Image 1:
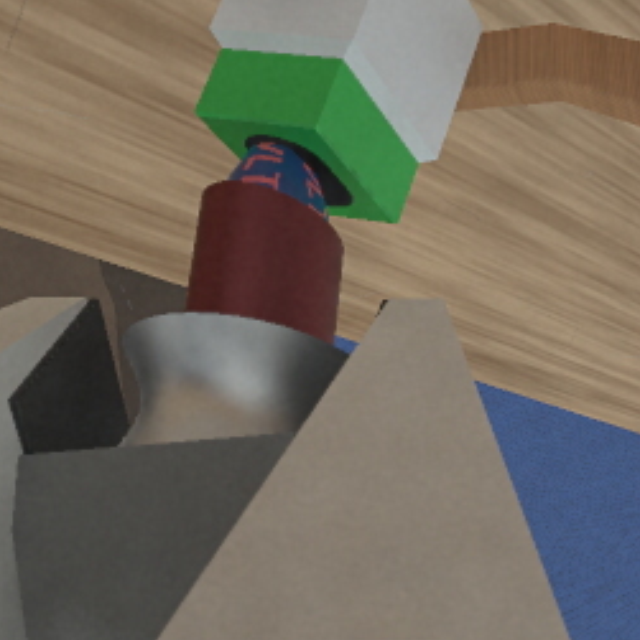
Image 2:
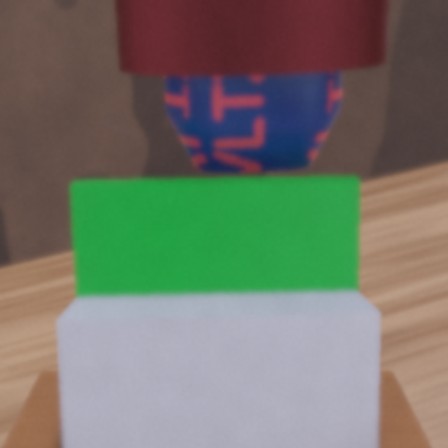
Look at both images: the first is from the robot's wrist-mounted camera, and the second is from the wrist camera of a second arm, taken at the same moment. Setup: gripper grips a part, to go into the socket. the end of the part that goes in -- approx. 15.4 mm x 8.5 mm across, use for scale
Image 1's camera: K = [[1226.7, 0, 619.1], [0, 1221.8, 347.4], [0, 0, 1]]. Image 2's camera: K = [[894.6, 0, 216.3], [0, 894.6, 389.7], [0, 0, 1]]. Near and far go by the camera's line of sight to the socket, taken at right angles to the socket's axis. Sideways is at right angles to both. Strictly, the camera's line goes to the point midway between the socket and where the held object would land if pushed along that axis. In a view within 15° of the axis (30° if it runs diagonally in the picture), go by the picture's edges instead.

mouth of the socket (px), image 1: (300, 172)
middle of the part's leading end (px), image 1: (283, 166)
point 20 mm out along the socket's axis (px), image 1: (244, 317)
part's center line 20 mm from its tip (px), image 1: (264, 316)
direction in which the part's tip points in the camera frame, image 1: [0.01, -0.93, 0.38]
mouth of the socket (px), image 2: (211, 180)
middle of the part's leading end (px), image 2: (253, 164)
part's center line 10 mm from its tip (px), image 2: (253, 46)
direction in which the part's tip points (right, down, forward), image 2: [0.02, 0.90, 0.44]
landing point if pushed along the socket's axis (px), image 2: (253, 179)
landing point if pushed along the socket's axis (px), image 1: (287, 156)
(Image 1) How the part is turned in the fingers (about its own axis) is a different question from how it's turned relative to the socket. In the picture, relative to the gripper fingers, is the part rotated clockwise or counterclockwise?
It's rotated counterclockwise.
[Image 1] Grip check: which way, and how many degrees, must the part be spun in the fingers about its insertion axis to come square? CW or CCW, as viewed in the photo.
CW 14.9°
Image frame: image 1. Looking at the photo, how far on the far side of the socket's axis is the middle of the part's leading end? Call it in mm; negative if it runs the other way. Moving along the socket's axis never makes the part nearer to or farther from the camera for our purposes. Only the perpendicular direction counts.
-3.2
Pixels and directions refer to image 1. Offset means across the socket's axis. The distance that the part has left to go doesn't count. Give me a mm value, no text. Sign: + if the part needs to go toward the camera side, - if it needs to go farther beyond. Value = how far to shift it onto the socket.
-3.2
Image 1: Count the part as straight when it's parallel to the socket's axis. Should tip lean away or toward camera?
toward
